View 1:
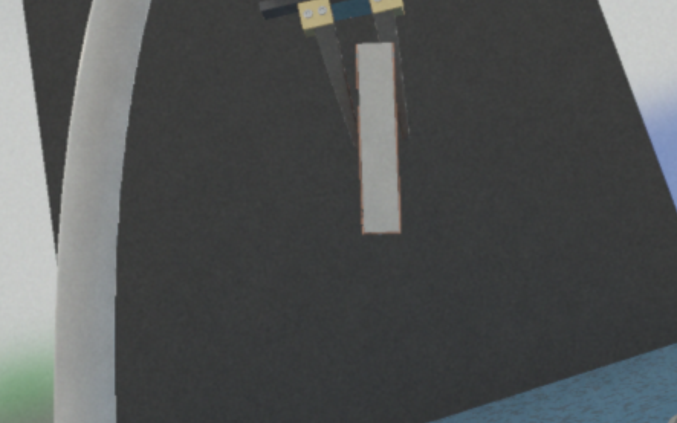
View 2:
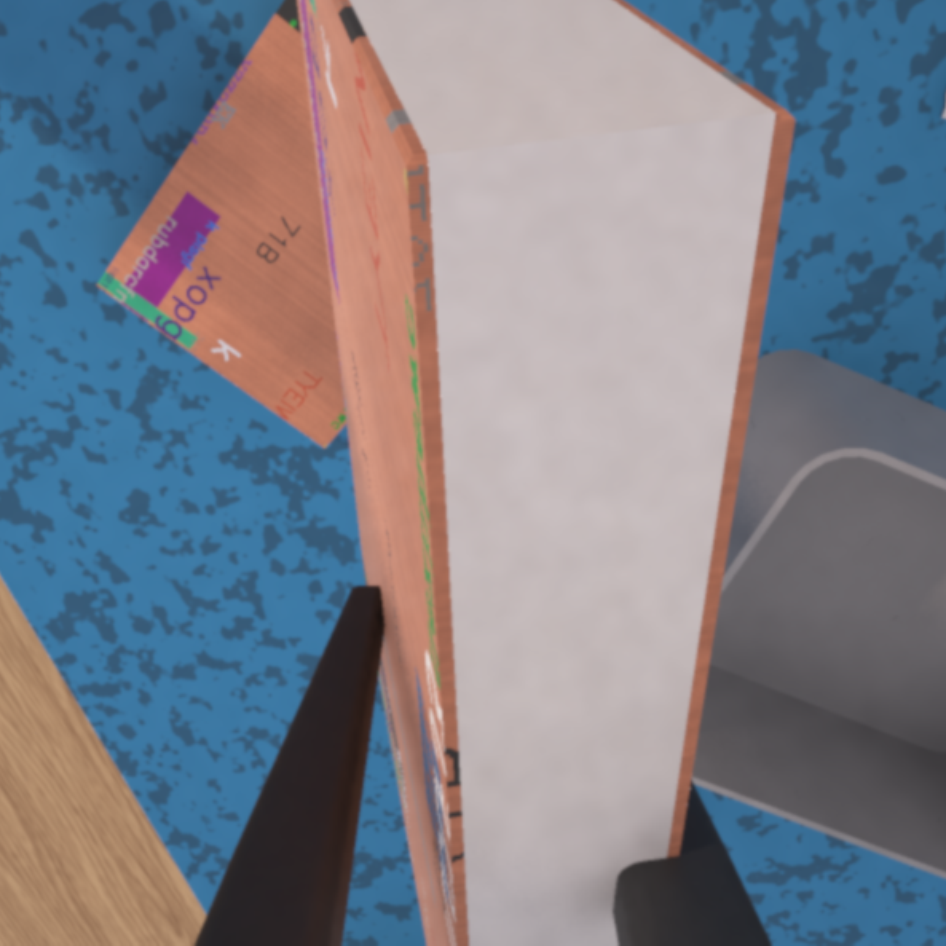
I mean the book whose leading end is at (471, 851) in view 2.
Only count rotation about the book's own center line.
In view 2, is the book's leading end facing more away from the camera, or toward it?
away
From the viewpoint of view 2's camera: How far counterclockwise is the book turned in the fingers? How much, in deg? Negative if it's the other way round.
11
